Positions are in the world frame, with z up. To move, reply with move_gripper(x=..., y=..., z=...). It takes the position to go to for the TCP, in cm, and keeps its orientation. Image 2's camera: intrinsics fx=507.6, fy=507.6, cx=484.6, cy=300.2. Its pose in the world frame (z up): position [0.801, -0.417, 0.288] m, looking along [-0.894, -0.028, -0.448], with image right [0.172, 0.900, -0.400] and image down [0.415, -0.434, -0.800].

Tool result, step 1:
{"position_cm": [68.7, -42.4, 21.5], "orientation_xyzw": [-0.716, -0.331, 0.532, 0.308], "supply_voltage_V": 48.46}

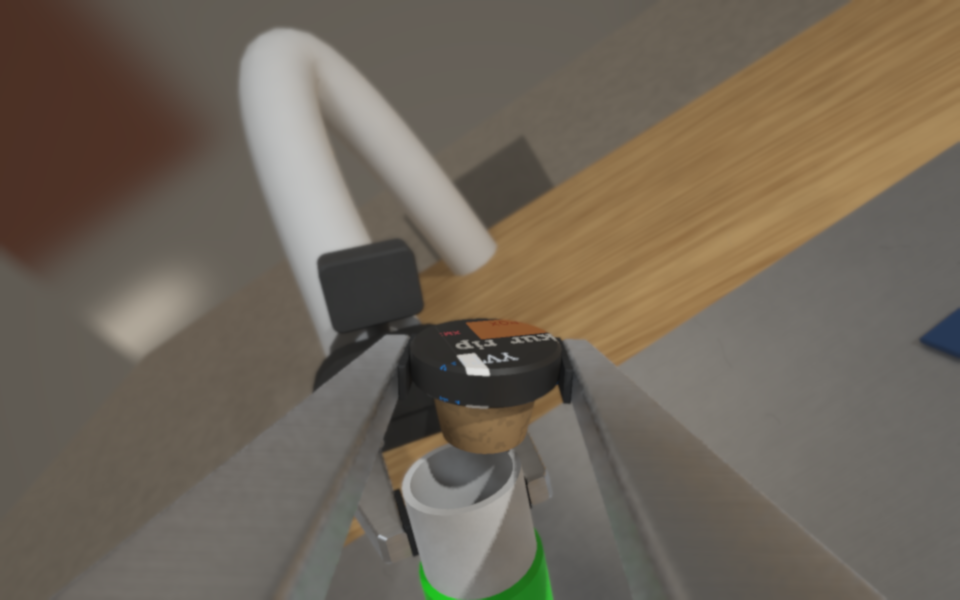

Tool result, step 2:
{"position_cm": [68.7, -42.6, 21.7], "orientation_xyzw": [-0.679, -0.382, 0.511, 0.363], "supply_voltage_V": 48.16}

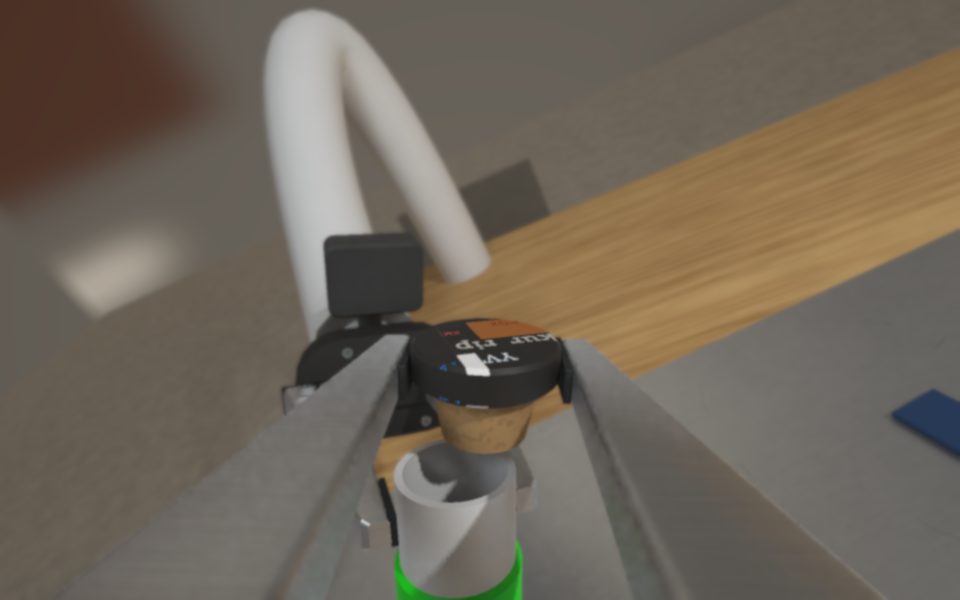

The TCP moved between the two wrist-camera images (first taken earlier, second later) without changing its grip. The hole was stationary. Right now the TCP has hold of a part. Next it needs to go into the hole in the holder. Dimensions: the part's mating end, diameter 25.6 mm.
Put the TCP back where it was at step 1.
move_gripper(x=68.7, y=-42.4, z=21.5)

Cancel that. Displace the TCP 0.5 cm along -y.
move_gripper(x=68.7, y=-43.1, z=21.7)

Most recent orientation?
[-0.679, -0.382, 0.511, 0.363]
